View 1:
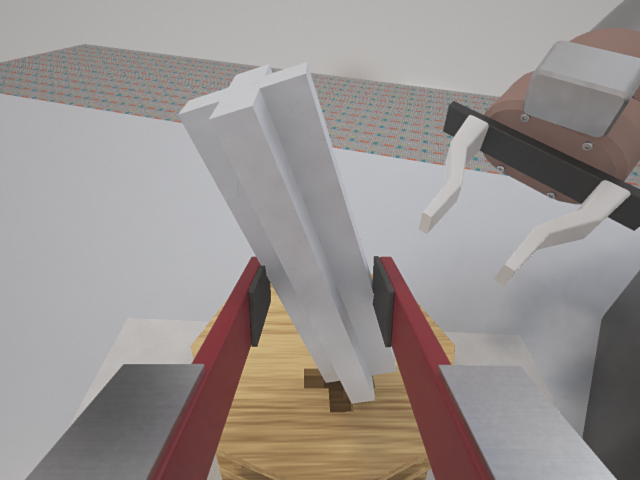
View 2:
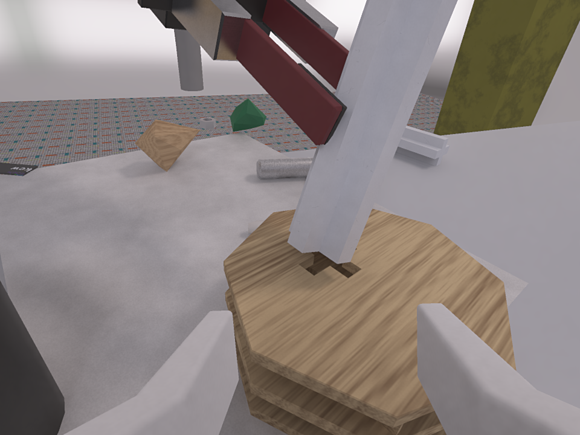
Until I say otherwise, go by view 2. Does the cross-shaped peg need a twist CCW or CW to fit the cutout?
It needs a 3° twist CCW.

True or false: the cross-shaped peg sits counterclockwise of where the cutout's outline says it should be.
False.

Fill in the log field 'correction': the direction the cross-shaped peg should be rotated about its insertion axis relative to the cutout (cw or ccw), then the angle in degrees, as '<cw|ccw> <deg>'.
ccw 3

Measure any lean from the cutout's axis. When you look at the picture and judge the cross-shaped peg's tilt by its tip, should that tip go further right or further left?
The tip should go further right.

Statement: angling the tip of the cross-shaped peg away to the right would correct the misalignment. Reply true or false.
true

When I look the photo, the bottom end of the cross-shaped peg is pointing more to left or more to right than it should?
left

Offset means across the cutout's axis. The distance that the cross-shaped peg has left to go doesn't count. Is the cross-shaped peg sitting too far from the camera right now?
No

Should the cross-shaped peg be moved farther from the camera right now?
Yes

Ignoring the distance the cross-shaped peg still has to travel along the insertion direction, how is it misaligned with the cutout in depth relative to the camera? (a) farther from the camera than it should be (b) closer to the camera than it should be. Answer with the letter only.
b

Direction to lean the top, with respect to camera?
Toward the camera.

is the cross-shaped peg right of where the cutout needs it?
no

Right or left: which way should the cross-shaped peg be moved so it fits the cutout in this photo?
right

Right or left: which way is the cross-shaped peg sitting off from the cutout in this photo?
left
